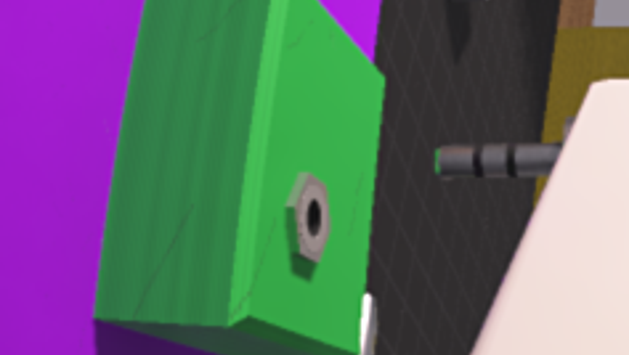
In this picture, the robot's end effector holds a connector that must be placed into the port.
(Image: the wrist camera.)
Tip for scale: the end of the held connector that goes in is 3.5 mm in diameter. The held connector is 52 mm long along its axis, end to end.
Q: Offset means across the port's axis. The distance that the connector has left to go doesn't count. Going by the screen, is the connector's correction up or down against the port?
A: The correction is down on the screen.

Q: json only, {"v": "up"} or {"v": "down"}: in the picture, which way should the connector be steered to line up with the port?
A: {"v": "down"}

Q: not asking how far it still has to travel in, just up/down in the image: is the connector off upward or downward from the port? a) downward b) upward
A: b
